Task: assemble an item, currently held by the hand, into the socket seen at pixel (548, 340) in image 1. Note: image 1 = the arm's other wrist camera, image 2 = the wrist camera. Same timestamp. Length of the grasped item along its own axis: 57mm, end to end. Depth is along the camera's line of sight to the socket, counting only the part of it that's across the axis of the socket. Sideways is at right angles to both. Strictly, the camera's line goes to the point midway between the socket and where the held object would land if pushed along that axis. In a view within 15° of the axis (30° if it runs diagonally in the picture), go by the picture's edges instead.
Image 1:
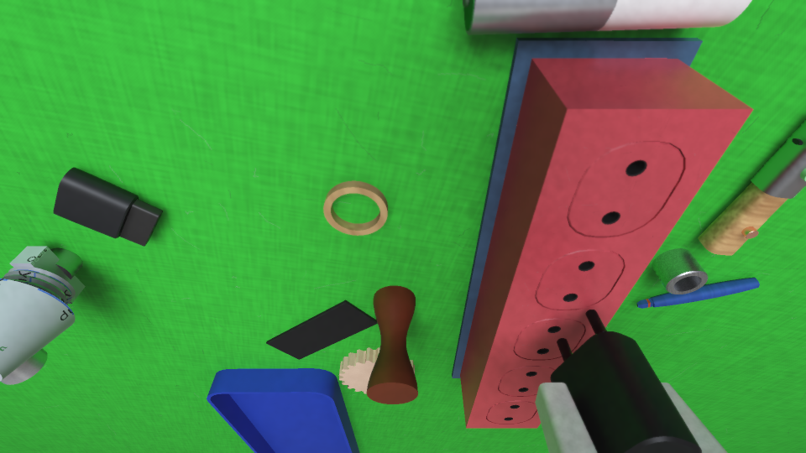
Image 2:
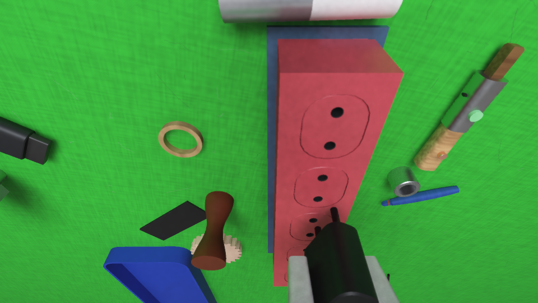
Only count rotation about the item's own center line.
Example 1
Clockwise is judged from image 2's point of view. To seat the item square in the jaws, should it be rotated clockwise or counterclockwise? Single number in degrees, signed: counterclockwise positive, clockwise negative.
25

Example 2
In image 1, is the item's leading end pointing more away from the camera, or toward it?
away

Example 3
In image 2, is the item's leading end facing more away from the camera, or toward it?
away
